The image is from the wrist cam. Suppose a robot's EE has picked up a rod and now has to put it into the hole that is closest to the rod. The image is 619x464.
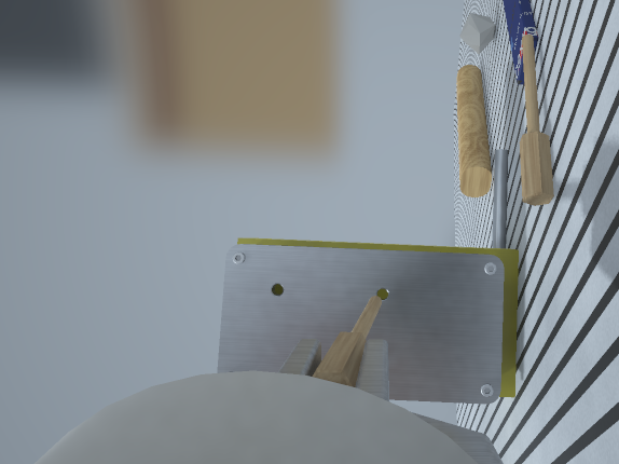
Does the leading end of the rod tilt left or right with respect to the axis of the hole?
Right

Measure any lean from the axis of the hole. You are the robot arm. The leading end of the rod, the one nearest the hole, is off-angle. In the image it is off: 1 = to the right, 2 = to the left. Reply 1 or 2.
1
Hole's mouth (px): x=382, y=294

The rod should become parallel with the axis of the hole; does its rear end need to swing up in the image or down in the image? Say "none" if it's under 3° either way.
Up

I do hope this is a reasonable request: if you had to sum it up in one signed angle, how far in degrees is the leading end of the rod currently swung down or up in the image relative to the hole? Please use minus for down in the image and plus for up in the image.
+8°
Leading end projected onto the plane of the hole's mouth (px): x=382, y=292
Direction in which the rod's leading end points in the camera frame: [0.05, -0.05, 1.00]
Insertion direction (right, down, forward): [0.01, 0.09, 1.00]

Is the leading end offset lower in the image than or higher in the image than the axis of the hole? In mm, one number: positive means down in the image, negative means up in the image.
-1
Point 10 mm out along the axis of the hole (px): x=380, y=297

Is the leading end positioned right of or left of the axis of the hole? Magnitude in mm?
0 mm

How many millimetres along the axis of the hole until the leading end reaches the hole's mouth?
Hard to tell when looking along the axis: probably 18 to 39 mm. A side view would help.
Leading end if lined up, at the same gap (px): x=375, y=303
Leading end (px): x=375, y=302
